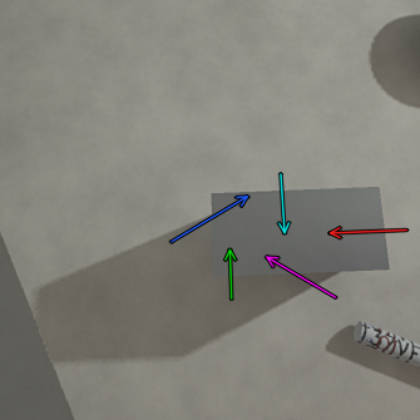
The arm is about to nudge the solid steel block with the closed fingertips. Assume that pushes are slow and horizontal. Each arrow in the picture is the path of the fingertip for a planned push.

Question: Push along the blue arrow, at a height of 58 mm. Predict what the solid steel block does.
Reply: It slides, and turns clockwise by about 15° (seen from above).
